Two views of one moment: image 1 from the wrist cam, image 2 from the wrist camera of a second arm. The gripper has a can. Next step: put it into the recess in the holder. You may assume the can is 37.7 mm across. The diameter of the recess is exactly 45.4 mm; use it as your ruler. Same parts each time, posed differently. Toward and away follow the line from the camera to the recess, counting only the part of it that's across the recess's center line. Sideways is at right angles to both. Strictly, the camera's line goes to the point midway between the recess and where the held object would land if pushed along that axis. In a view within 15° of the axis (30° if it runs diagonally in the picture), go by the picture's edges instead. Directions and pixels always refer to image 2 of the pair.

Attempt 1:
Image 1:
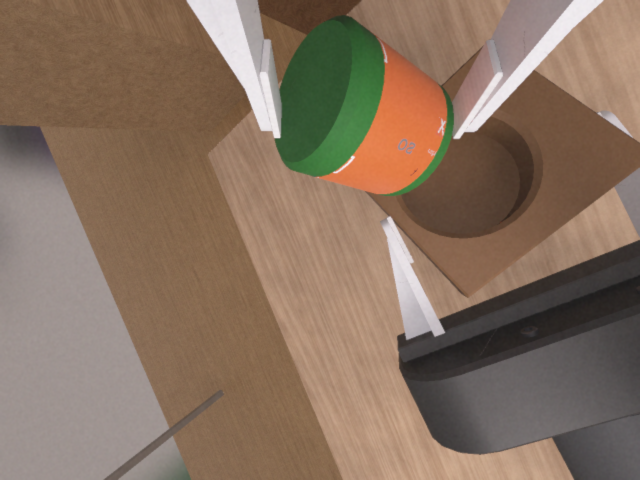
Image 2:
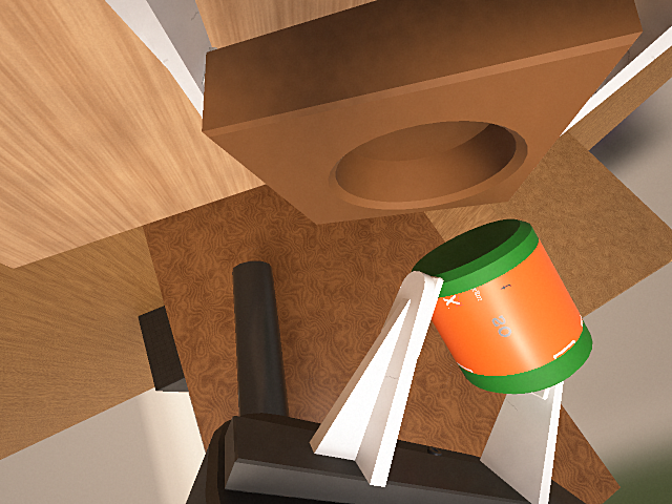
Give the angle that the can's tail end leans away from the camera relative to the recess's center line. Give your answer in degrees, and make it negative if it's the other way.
25
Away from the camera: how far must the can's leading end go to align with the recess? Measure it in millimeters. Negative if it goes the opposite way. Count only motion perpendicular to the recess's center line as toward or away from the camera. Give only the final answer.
-18.8
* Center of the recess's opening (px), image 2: x=420, y=178
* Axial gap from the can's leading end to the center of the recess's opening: 16.4 mm

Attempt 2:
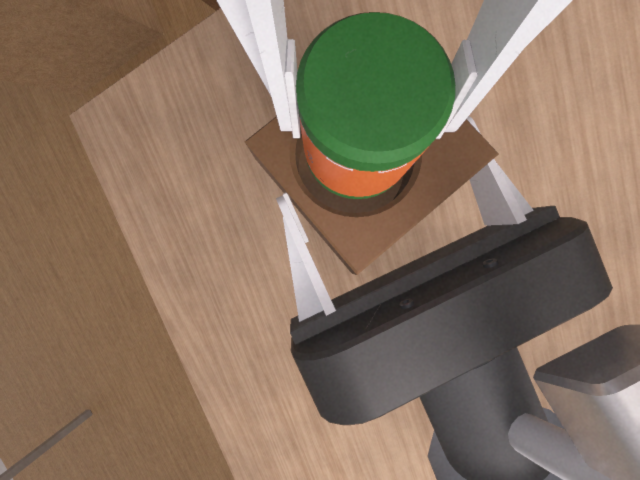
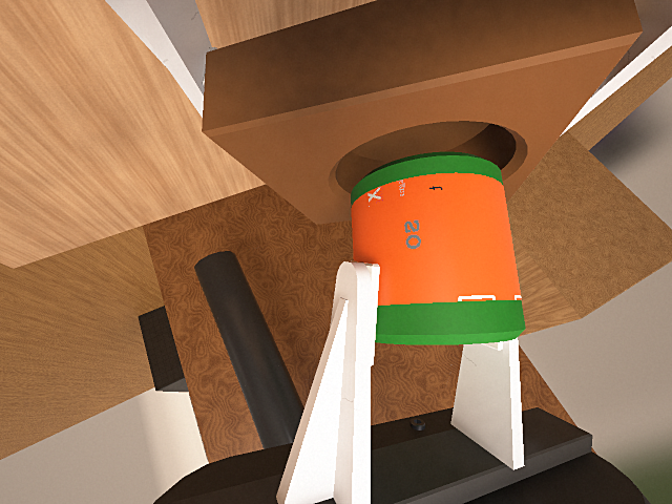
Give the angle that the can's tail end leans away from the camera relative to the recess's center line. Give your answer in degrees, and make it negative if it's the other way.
0
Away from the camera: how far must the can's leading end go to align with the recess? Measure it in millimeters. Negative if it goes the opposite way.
0.0
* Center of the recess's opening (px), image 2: x=420, y=178
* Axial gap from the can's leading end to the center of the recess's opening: 1.8 mm

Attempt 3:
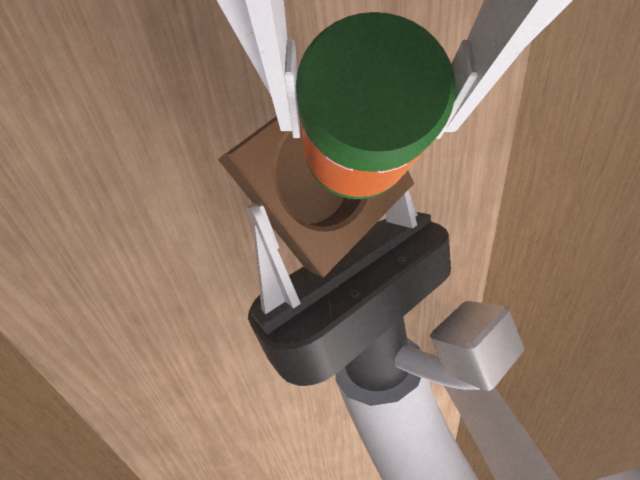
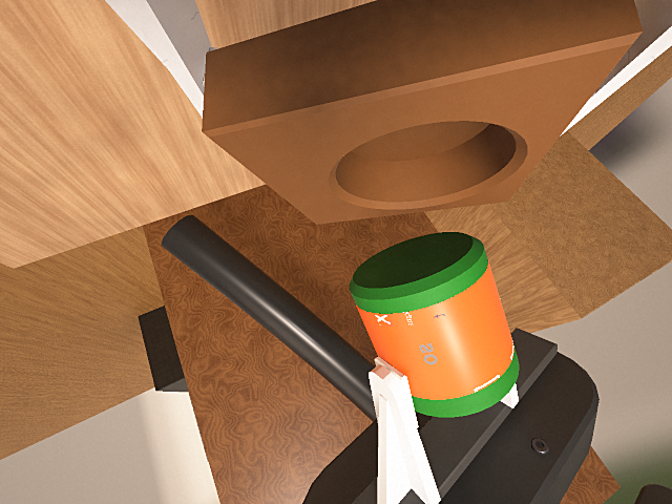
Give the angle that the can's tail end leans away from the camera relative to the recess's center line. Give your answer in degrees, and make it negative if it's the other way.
30
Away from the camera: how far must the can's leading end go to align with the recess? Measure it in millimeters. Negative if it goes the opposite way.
-6.0
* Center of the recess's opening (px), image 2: x=420, y=178
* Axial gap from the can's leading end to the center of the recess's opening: 20.1 mm

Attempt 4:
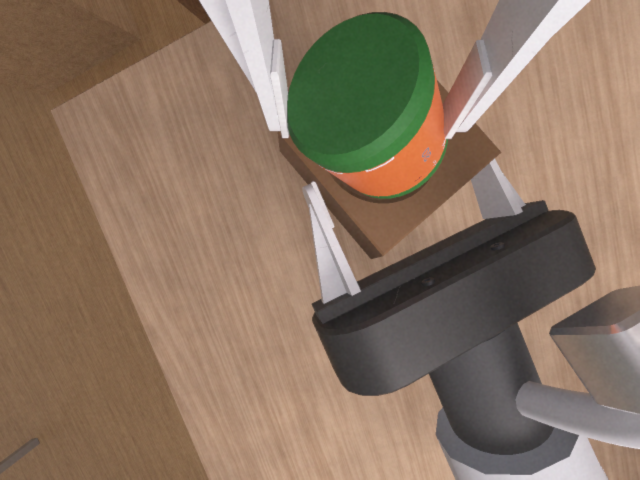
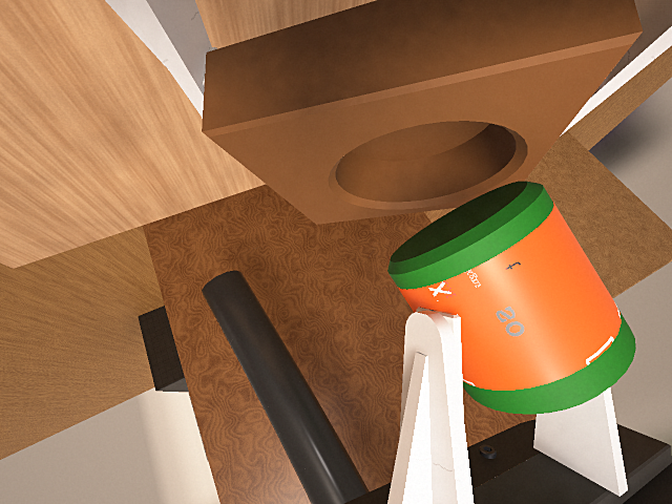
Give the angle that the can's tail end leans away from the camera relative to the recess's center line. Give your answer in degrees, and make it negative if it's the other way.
25
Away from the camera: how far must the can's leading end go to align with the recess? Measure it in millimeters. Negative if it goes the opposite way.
5.3
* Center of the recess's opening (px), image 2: x=420, y=178
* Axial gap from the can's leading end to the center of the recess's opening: 14.7 mm

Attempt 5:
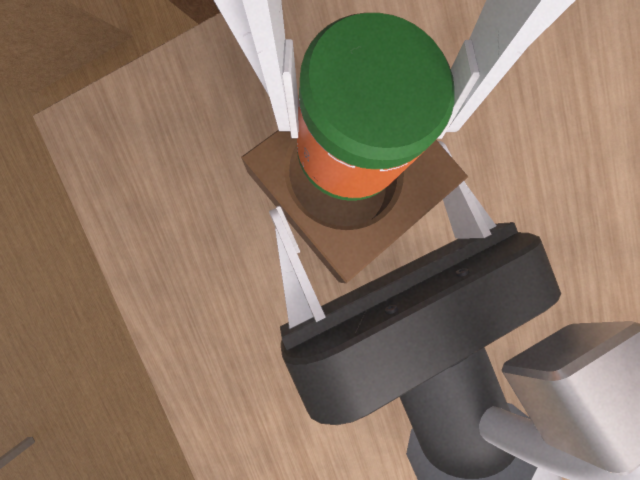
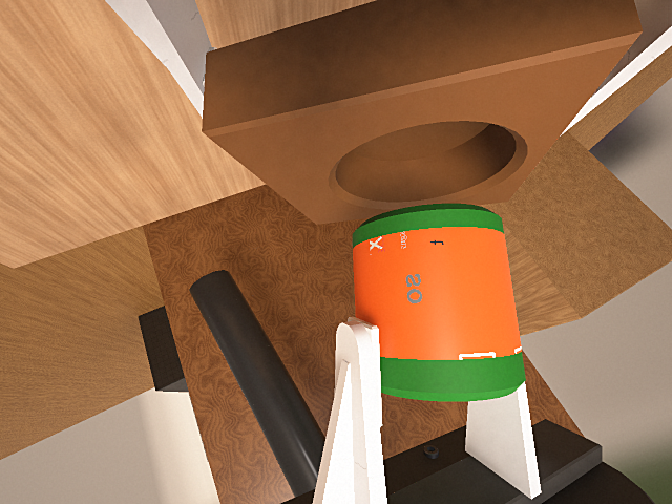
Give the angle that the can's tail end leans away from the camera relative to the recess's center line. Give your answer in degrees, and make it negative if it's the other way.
0
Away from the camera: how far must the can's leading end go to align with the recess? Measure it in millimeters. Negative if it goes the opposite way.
-2.5
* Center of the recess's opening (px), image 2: x=420, y=178
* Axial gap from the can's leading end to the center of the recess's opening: 12.4 mm
